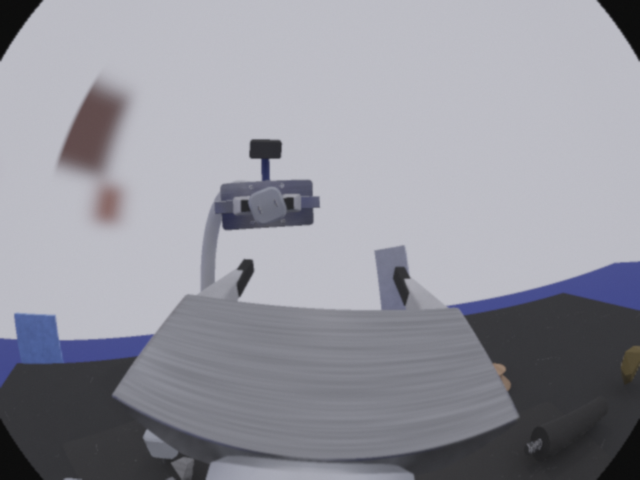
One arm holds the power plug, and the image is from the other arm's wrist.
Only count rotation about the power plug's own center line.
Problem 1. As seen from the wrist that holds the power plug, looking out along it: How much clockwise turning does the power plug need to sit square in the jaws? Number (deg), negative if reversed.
-19

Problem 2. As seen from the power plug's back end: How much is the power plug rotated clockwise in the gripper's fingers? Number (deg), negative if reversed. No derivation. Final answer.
+19

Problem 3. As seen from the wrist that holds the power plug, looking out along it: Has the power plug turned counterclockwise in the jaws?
No

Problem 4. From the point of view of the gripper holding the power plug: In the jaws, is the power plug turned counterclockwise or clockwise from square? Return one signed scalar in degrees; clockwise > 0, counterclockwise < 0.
+19
